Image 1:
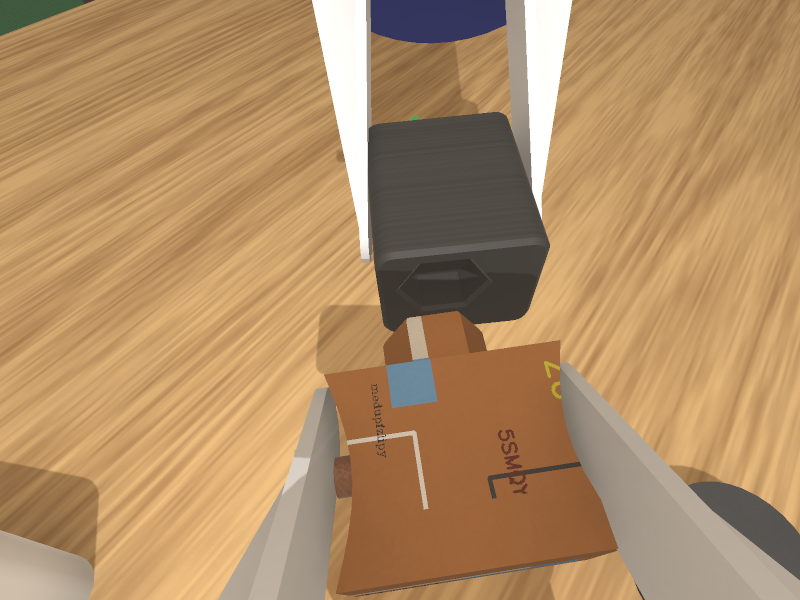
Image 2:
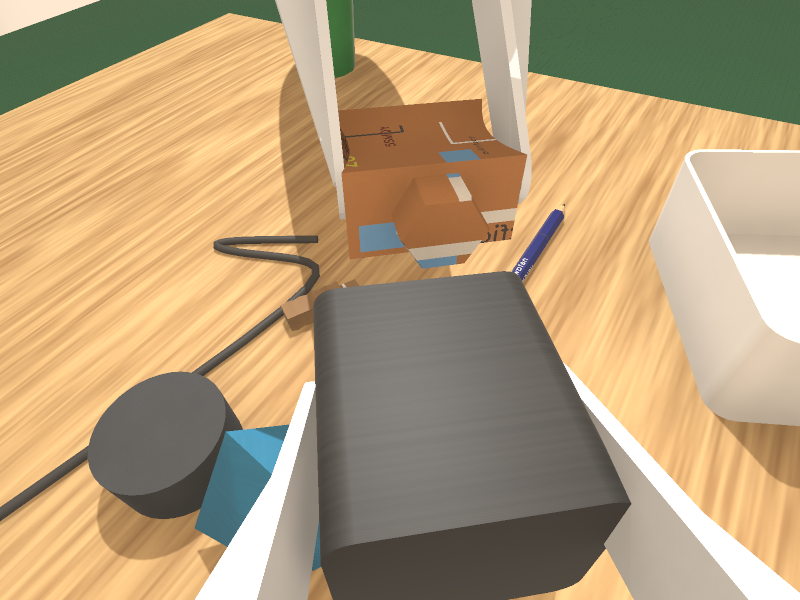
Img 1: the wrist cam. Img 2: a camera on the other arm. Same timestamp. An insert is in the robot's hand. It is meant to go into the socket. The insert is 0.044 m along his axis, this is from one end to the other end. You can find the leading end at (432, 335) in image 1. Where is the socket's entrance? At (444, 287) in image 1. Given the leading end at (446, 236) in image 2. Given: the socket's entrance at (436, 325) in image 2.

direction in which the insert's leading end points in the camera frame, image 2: [0.19, 0.68, -0.71]
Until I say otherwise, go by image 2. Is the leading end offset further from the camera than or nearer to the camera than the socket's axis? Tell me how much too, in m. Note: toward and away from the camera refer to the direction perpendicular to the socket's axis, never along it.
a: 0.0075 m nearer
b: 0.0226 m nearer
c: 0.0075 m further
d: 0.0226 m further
a
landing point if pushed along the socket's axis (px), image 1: (422, 266)
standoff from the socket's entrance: 0.0181 m
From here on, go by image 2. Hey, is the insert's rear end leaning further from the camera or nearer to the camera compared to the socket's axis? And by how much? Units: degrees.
nearer, 1°
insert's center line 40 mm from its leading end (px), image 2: (409, 153)
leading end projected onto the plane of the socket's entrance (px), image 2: (466, 290)
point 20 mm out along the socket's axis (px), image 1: (456, 359)
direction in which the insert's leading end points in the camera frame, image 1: [-0.13, -0.83, 0.54]
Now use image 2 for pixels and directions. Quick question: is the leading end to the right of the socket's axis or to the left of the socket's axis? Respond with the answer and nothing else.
right
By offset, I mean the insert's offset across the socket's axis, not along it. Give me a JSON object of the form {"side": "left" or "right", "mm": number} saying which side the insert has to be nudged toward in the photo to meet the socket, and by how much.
{"side": "left", "mm": 7.9}
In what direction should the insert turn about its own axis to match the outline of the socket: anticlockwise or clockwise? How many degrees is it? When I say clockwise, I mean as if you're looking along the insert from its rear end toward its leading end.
0°
